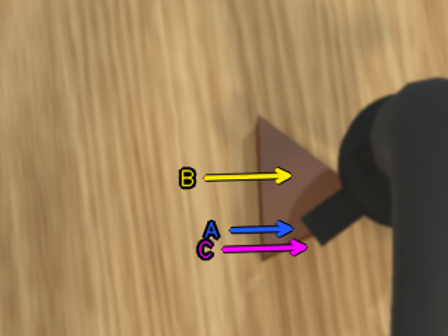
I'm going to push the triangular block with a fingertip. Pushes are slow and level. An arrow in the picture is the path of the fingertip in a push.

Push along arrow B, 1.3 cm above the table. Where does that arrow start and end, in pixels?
From (206, 177) to (288, 175)

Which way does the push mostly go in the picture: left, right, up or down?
right

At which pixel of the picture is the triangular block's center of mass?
(296, 194)

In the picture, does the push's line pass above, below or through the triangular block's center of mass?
Above it

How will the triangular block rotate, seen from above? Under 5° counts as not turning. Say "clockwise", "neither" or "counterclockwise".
clockwise
